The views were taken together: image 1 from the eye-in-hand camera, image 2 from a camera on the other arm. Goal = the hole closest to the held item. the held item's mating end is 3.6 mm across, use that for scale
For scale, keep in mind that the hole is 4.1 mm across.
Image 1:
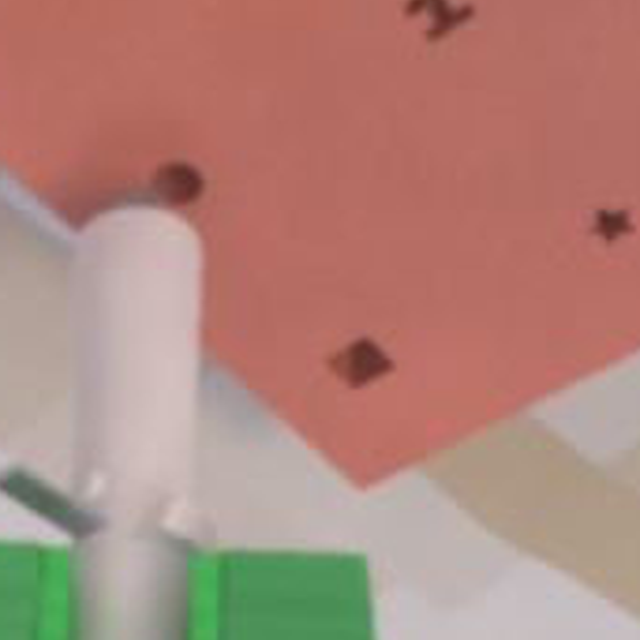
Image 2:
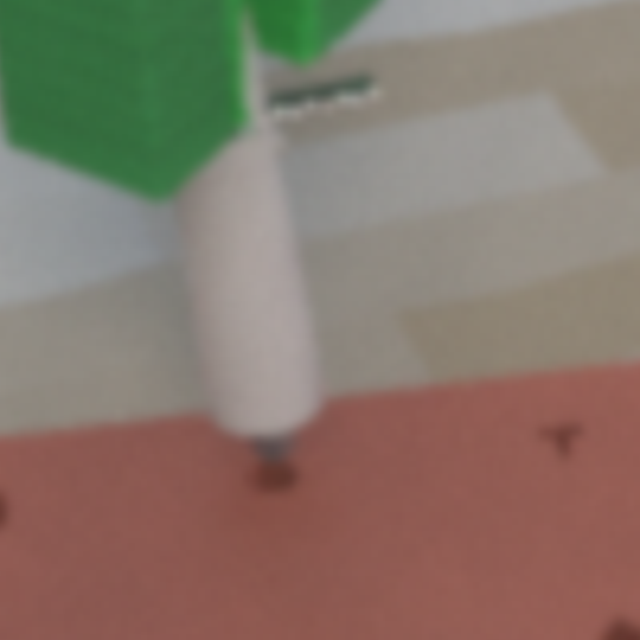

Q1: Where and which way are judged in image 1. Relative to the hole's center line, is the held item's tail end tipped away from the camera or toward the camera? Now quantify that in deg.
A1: Away, 7 deg
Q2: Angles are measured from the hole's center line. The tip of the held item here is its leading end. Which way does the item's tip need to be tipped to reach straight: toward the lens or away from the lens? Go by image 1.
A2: Away from the lens, by 7°.
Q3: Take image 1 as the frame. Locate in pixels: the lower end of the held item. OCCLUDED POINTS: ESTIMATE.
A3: (138, 201)
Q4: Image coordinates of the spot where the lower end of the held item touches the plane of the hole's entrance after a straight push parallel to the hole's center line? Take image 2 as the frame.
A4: (275, 450)
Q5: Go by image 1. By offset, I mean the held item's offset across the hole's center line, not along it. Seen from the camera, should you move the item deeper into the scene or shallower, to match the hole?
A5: Shallower
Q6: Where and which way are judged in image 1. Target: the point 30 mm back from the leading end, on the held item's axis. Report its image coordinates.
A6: (131, 532)
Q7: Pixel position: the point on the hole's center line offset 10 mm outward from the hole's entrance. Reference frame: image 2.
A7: (267, 381)
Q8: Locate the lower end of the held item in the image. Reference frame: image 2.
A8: (275, 447)
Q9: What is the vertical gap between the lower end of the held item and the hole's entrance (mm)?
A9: 0.4 mm
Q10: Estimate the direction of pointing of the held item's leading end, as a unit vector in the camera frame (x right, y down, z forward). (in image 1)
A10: [0.01, -0.87, 0.50]
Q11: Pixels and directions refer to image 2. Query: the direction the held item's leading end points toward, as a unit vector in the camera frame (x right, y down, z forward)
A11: [0.16, 0.72, 0.68]
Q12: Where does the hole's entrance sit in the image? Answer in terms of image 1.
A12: (176, 184)
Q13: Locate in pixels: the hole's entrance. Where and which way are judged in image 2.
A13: (271, 476)
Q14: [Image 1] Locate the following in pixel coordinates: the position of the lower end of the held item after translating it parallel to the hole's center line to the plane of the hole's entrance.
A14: (138, 198)
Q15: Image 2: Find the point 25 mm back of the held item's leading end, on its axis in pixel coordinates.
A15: (228, 193)
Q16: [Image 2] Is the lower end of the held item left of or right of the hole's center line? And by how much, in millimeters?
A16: Right, 0.4 mm
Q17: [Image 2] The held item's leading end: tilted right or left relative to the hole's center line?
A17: Right
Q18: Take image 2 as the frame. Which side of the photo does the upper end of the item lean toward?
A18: The left.
